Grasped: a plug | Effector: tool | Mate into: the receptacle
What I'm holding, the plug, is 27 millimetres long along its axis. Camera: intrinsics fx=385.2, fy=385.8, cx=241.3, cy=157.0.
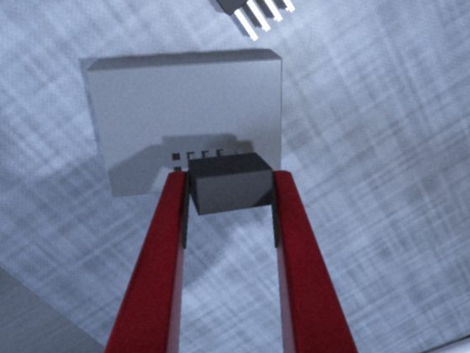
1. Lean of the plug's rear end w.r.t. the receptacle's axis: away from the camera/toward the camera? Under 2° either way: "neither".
toward
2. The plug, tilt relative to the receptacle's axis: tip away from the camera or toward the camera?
away
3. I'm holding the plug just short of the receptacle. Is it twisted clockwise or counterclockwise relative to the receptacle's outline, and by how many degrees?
Clockwise, 2 degrees.
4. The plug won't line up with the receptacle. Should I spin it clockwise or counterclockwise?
Spin it 2° counterclockwise.
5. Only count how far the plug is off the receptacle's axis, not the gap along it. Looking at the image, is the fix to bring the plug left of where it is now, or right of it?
The fix is to bring it left.
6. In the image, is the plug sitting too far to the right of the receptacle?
Yes
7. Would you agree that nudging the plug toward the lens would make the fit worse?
Yes
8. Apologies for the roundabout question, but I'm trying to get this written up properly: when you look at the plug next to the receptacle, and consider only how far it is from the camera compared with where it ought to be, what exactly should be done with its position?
Move it farther from the camera
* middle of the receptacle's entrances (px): [199, 161]
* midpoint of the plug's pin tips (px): [215, 160]
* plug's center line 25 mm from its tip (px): [234, 189]
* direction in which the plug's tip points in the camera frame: [-0.27, -0.31, 0.91]
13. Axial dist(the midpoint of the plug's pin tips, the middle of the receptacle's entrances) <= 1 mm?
no
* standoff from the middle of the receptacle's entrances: 5.0 mm
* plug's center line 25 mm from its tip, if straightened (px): [222, 198]
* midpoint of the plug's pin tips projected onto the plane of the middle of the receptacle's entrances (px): [213, 154]
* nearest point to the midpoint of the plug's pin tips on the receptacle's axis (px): [199, 167]
